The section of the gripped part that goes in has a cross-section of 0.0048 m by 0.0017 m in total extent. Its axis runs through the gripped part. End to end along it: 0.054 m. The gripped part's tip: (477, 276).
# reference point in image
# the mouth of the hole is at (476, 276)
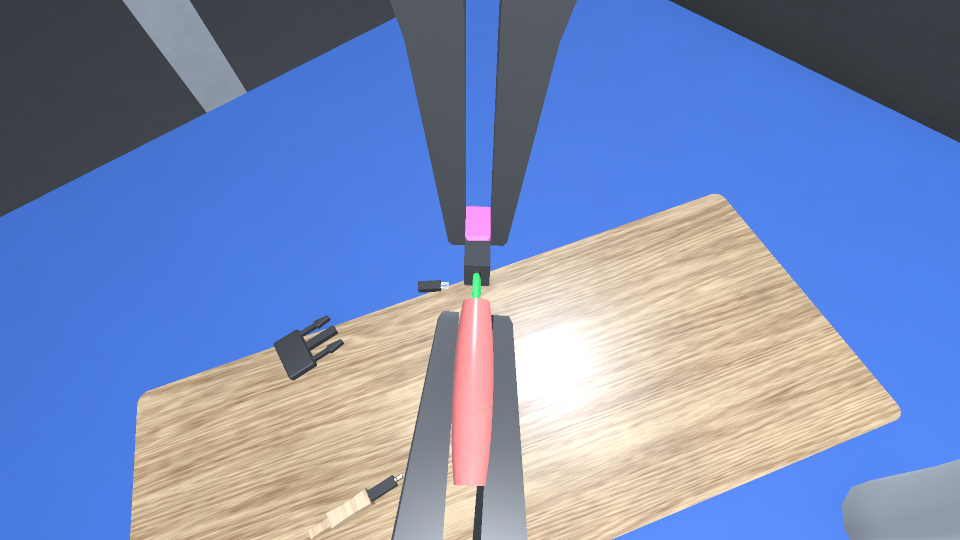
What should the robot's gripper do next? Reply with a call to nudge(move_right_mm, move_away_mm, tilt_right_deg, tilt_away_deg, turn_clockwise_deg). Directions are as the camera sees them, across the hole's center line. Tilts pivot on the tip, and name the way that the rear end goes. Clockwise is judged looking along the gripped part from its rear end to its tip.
nudge(-0.1, 2.8, 1, -10, 10)

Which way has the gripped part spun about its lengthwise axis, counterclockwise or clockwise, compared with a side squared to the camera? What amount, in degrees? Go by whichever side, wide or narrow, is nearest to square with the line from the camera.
counterclockwise, 11°
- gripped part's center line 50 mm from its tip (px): (470, 465)
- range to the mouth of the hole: 13.5 cm
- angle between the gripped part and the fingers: 16°
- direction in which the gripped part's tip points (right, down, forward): [0.03, -0.91, 0.41]
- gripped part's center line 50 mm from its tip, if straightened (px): (473, 461)
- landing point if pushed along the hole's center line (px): (477, 270)
